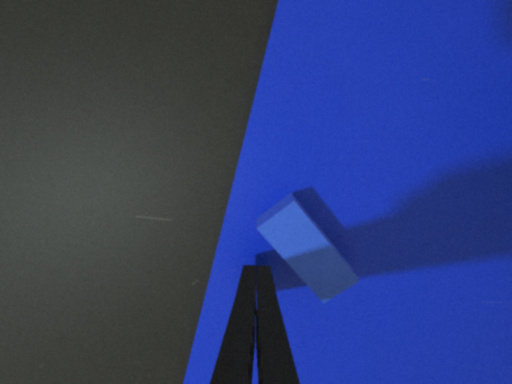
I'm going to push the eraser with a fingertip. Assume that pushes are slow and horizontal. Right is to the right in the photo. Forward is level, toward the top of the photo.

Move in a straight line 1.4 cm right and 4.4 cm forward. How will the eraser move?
It slides, and turns clockwise by about 40° (seen from above).

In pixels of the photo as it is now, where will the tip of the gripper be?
(287, 201)

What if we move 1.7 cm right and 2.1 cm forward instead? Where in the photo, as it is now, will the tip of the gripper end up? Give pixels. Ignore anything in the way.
(292, 247)

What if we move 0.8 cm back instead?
(256, 297)
